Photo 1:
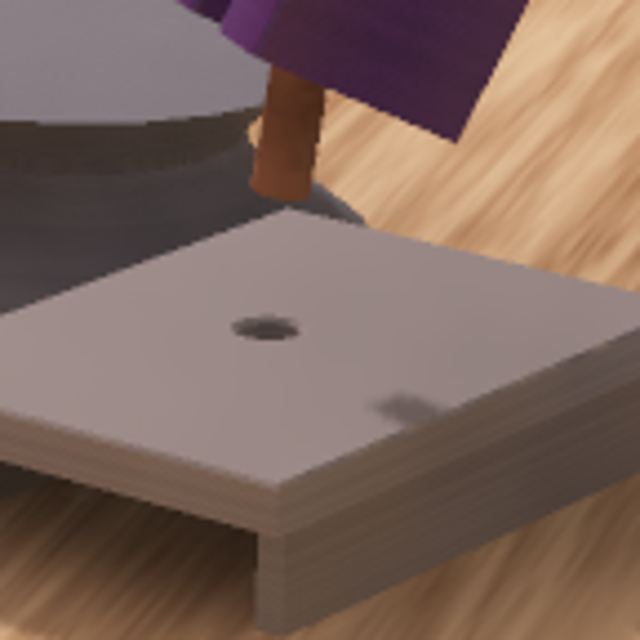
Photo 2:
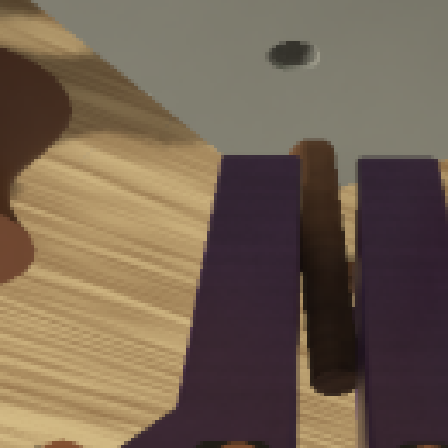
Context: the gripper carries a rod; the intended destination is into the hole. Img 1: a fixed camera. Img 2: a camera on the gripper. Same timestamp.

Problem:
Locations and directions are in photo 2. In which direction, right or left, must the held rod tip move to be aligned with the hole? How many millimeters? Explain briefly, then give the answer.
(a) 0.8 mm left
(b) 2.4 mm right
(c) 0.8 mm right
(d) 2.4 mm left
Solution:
Tip at [312, 152], hole at [293, 56]
Gap along the axis ≈ 13.8 mm
Pushed straight in, it lands at [313, 56]
Its miss has a component of 19.5 px right
Scale that way ≈ 7.97 px/mm
Offset = 19.5 / 7.97 = 2.4 mm
Final answer: d
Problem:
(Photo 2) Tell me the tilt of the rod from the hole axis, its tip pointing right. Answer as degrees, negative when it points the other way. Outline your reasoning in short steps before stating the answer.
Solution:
Tip at [312, 152]
30 mm back along its center line: [334, 372]
If it were straight, that would be at [309, 388]
The difference has a component of 24.4 px right
At about 9.11 px/mm, that's 24.4 / 9.11 = 2.7 mm
Its tail end leans asin(2.7 / 30) = 5° that way, so its tip points left
Final answer: -5
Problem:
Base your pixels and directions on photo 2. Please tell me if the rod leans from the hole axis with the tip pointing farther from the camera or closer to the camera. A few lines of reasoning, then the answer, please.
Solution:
If it were straight, the rod would be seen about 60° from end-on
It's seen about 53° from end-on
Its tail end leans 60 - 53 = 7° closer to the camera, so its tip points farther from the camera
Final answer: farther
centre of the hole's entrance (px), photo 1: [268, 328]
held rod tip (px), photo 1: [280, 190]
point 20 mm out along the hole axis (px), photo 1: [270, 117]
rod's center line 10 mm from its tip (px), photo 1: [297, 85]
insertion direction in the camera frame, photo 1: [-0.02, 0.95, 0.31]
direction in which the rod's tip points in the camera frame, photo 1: [-0.17, 0.92, 0.34]
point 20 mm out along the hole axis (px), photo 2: [291, 197]
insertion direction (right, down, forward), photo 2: [0.01, -0.82, 0.57]
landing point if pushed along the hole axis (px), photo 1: [279, 336]
